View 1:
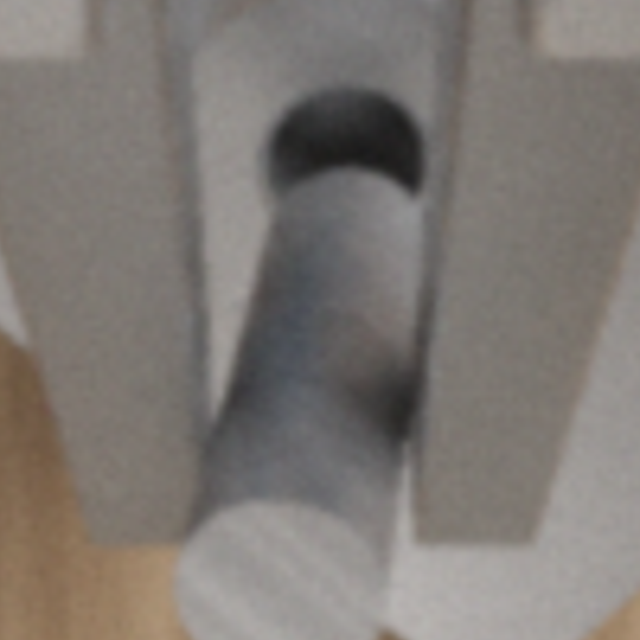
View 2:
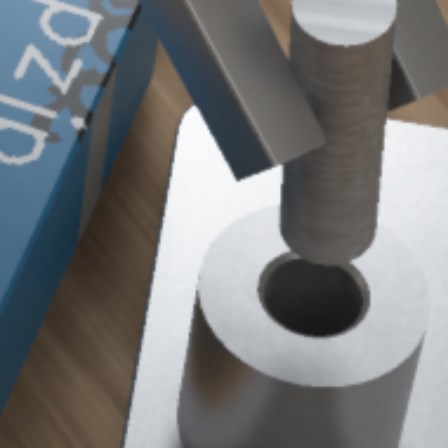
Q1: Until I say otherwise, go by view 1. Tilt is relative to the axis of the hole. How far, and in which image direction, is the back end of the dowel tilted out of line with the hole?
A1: 5.4° to the left
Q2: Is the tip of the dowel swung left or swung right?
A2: It's swung right.
